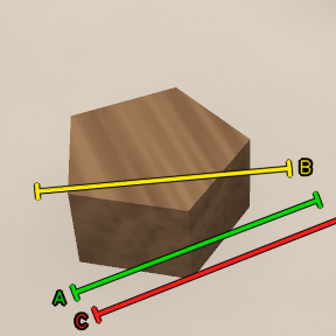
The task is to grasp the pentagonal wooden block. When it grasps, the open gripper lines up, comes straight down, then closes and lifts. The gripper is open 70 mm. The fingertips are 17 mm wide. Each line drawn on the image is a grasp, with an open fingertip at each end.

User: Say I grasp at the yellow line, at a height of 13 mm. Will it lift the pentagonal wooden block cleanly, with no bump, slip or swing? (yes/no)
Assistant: yes
